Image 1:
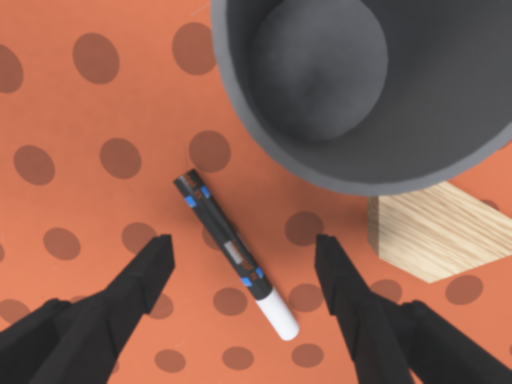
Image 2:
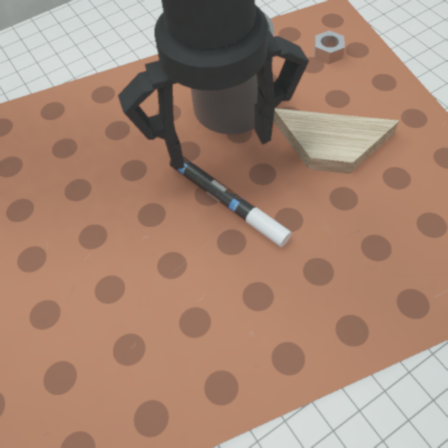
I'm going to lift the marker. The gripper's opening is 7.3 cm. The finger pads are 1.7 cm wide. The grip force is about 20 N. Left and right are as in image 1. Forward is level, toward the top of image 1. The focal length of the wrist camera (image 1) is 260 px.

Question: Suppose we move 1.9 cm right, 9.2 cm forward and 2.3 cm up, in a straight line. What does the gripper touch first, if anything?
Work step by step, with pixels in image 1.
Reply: Path of the gripper's tip: (243, 250) to (294, 39)
Height above the table: 4.5 cm to 6.8 cm
After 4.0 cm, a finger hits the mug at (383, 186).
Answer: The mug

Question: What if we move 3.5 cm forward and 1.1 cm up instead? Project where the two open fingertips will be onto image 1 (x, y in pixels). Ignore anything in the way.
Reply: (158, 193) and (325, 192)

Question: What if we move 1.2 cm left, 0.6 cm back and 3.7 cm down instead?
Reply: (174, 229) and (284, 229)

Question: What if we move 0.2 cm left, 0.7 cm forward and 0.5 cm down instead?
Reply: (171, 235) and (309, 235)

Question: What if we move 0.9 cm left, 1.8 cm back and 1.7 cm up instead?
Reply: (147, 302) and (298, 303)

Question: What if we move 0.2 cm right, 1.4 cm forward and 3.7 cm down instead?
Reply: (194, 201) and (309, 201)

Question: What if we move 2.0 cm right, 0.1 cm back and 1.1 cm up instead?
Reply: (207, 265) and (361, 265)

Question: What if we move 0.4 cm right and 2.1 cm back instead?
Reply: (184, 284) and (318, 285)
